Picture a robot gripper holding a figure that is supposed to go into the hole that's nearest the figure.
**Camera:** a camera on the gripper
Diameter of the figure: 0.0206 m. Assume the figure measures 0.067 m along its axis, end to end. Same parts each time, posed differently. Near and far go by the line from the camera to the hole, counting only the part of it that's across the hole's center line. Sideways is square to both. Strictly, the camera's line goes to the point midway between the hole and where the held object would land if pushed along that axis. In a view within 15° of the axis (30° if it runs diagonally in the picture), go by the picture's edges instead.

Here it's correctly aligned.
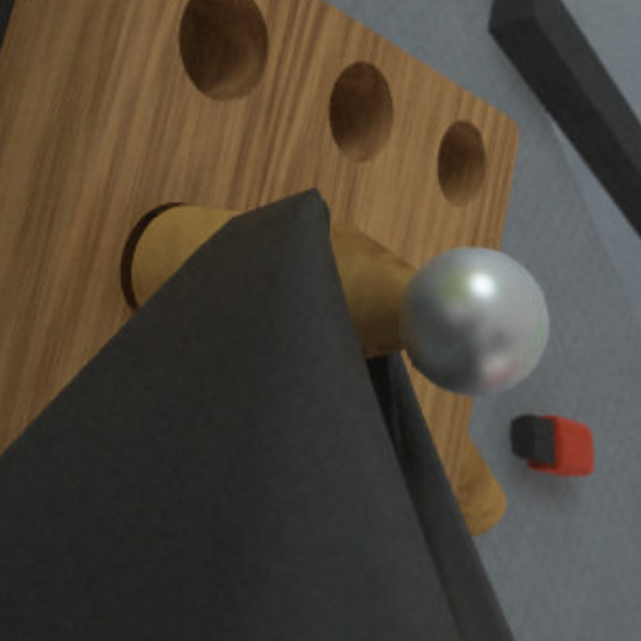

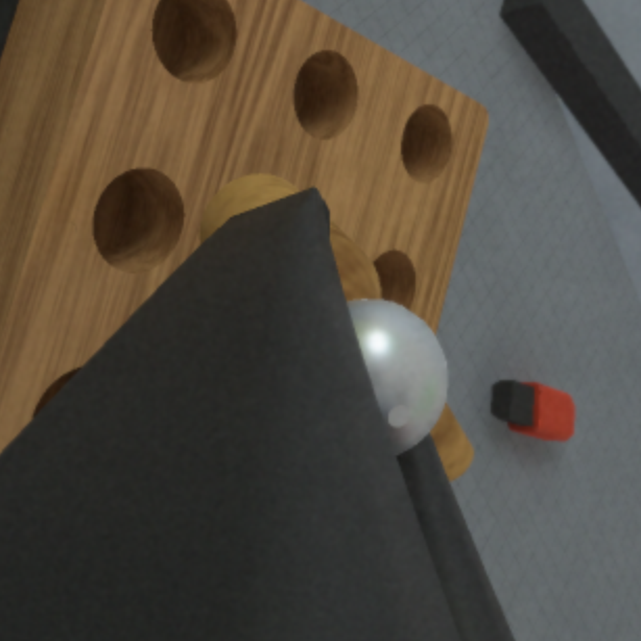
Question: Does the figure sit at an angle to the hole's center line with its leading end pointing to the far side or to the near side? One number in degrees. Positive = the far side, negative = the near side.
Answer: +23
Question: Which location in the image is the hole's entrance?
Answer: (140, 220)

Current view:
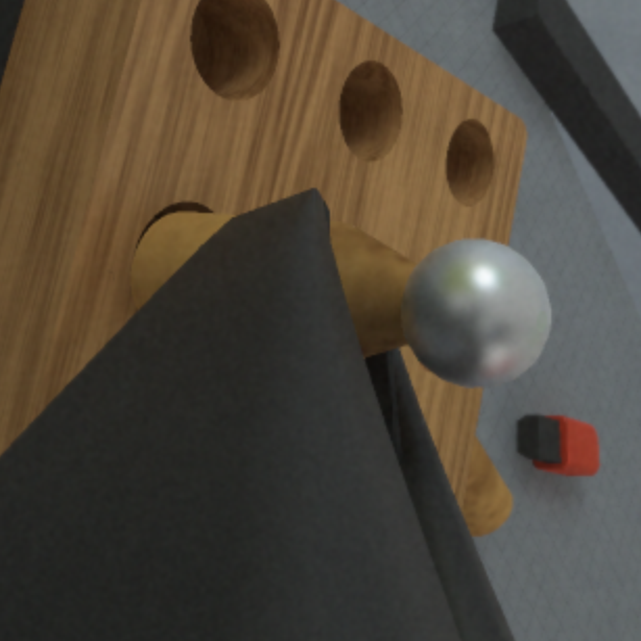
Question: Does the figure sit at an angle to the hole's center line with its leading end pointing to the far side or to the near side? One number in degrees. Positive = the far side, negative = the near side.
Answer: 0
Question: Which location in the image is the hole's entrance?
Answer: (184, 264)

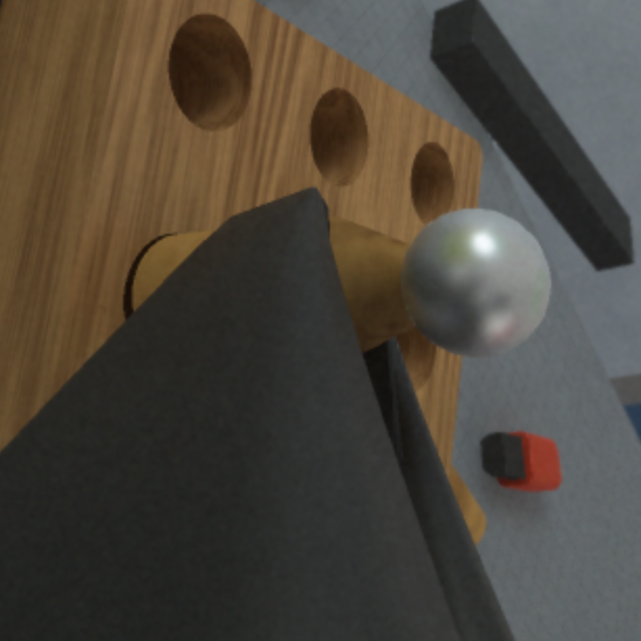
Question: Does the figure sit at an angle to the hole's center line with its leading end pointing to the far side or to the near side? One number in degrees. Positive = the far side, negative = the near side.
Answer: +5
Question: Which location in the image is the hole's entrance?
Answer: (172, 296)

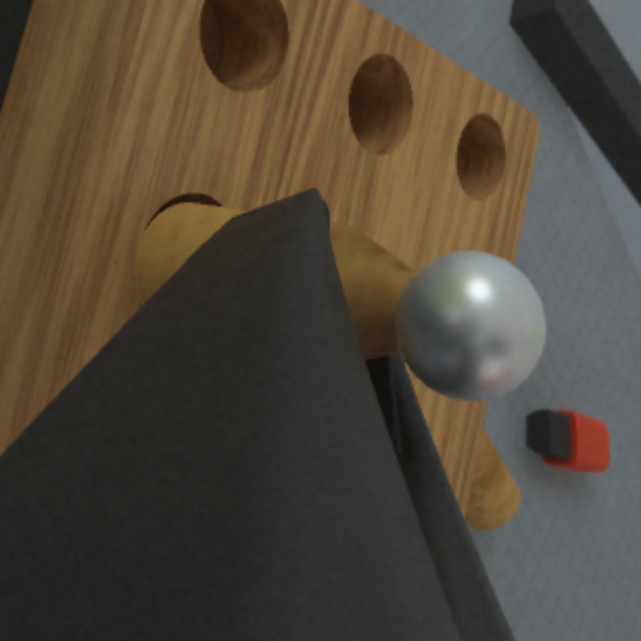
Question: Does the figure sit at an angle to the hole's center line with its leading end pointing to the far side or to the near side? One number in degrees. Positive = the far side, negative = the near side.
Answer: 0
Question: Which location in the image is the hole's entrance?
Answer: (190, 255)

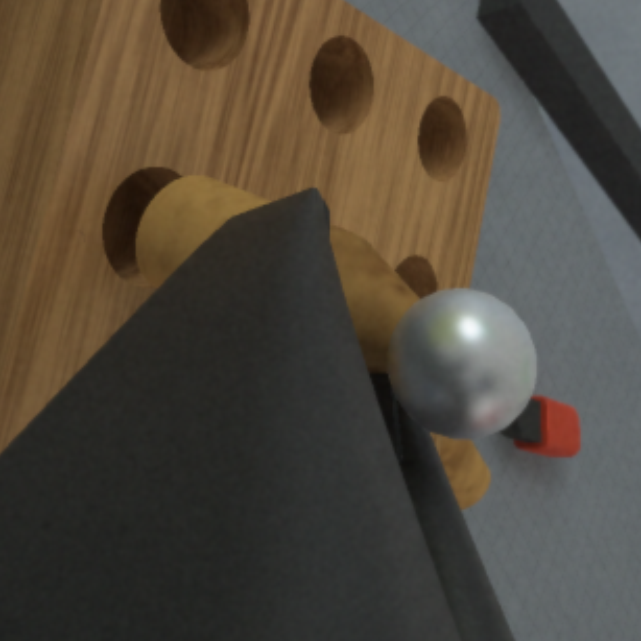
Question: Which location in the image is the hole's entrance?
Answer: (154, 227)

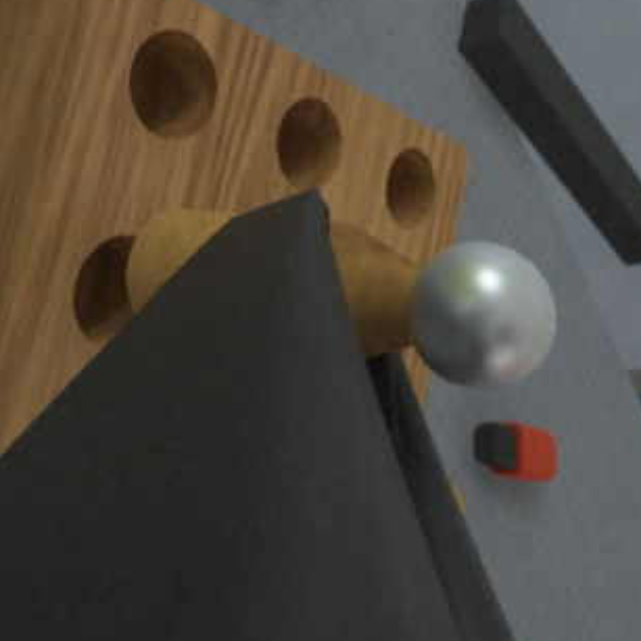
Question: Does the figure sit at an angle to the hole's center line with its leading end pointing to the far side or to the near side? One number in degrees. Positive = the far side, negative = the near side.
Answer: -3
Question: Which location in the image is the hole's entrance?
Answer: (123, 292)

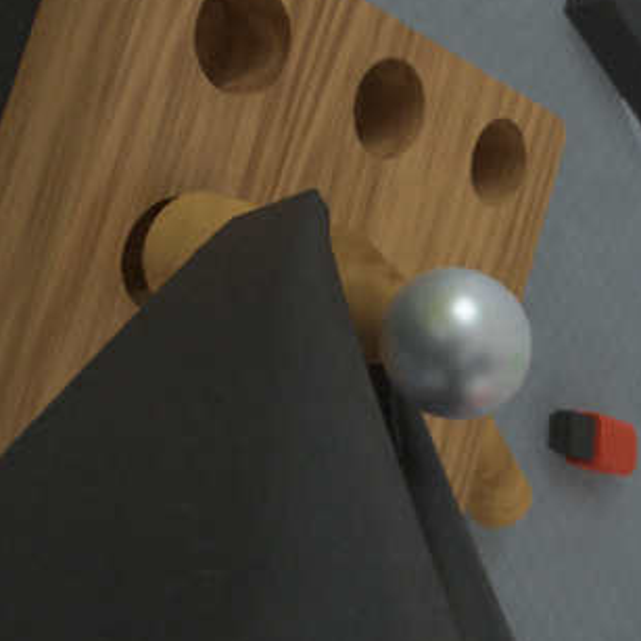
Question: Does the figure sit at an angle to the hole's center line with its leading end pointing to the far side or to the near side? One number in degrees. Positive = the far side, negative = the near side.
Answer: 0
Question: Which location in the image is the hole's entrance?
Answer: (176, 257)
